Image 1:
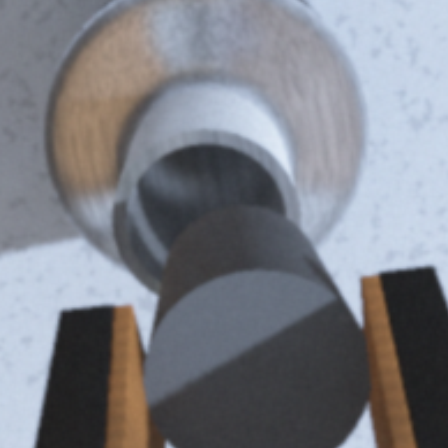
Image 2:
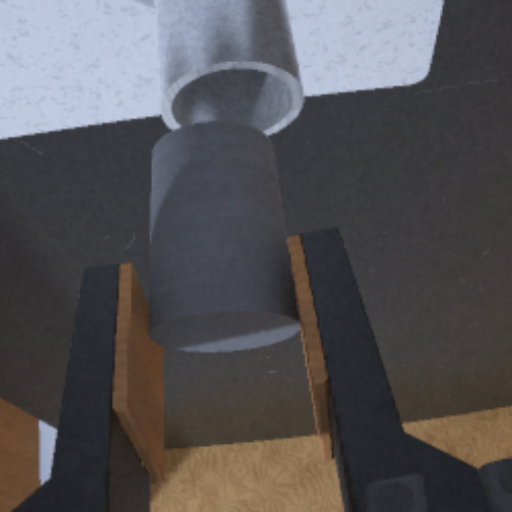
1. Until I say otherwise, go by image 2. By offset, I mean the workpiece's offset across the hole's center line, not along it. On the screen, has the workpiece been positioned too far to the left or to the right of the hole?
It has been positioned too far to the left.
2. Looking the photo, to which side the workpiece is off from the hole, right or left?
Left
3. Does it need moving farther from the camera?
Yes.
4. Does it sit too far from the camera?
No.
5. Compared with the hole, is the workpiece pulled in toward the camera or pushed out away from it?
Pulled in
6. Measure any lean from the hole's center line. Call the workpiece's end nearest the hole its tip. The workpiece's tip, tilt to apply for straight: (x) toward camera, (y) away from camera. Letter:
y
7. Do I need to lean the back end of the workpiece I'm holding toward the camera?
Yes.
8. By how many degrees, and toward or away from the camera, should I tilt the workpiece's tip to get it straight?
2 degrees, away from the camera.
